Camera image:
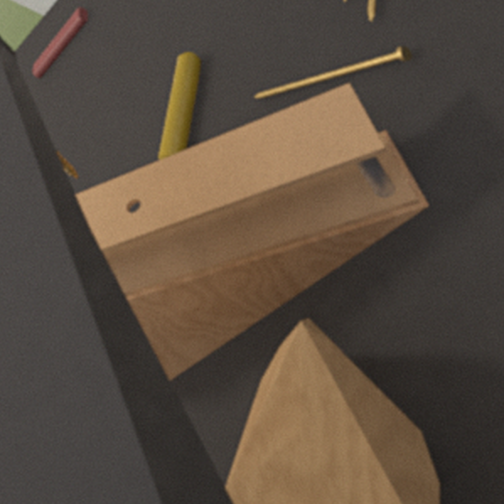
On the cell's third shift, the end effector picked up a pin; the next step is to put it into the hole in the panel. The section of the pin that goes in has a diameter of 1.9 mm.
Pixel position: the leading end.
[78, 178]
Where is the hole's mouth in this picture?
[133, 205]
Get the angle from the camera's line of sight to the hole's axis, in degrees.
47°
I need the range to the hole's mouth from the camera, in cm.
20.9 cm
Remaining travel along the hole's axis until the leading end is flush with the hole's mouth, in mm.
27.4 mm
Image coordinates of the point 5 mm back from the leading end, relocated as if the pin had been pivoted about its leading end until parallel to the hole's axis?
[67, 167]
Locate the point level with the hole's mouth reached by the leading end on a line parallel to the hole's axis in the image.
[133, 238]
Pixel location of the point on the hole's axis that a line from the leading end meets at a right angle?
[80, 147]
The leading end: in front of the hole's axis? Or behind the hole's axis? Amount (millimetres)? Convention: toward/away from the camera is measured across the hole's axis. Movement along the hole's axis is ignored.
In front, 8.9 mm
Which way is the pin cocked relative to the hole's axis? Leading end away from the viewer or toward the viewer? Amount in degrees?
Away, 1°
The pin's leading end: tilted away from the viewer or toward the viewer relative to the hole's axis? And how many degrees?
Away, 1°
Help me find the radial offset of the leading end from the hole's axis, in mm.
10.7 mm
